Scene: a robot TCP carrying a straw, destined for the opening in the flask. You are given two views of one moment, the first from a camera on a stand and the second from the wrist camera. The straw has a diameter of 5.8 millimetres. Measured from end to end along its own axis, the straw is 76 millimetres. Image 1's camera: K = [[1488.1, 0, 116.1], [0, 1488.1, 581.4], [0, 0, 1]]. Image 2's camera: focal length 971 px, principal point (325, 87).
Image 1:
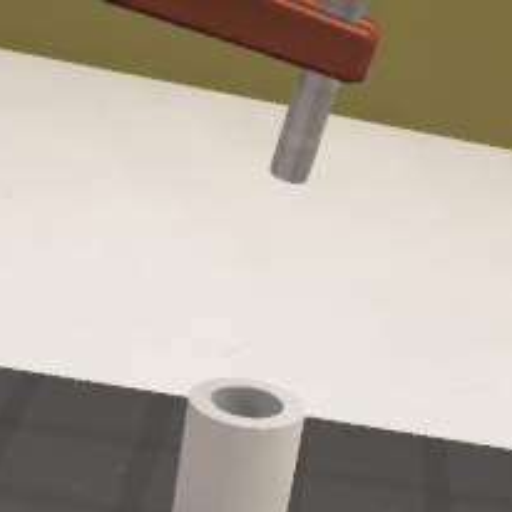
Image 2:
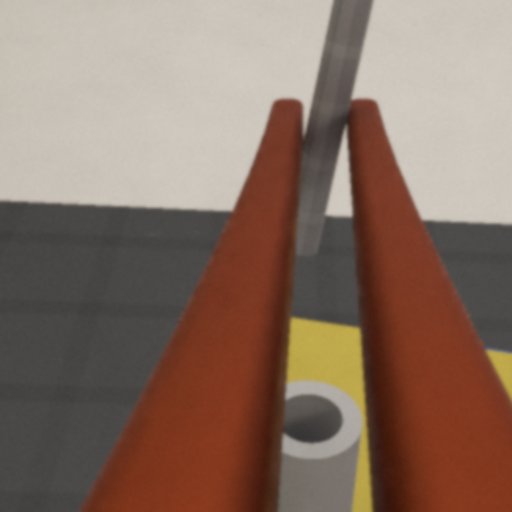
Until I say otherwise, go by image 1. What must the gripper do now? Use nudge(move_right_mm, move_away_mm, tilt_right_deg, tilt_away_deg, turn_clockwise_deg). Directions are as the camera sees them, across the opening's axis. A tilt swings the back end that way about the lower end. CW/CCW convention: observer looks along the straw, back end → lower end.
nudge(-0.7, -3.9, -8, 8, 0)
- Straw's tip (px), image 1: (288, 174)
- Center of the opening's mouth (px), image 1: (247, 401)
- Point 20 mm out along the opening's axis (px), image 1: (266, 280)
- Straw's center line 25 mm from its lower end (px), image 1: (341, 5)
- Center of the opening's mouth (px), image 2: (309, 417)
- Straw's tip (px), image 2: (299, 246)
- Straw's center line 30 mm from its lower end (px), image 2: (338, 68)
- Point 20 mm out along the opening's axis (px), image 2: (317, 325)
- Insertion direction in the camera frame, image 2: [-0.07, 0.90, 0.43]
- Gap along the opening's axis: 35 mm
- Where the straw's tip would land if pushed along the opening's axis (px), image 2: (287, 414)
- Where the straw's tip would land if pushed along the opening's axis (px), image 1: (252, 392)
